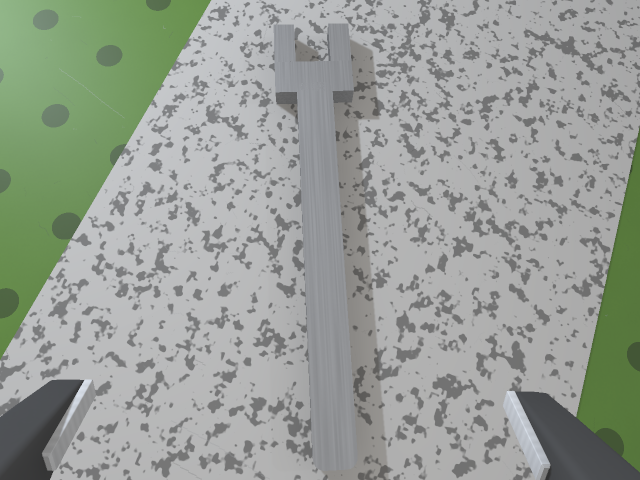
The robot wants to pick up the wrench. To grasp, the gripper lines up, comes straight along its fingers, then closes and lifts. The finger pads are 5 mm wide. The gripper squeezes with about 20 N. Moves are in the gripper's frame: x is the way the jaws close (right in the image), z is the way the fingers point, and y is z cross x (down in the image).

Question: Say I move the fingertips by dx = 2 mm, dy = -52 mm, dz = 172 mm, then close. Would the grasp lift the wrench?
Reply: No.

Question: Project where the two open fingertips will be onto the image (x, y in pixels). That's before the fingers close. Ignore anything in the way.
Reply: (226, 39) and (409, 47)

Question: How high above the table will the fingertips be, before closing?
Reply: 10 mm

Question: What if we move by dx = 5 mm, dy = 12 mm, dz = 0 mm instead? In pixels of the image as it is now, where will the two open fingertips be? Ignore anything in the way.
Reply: (127, 428) and (515, 437)

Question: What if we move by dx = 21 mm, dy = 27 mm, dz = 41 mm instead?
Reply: (231, 358) and (509, 366)
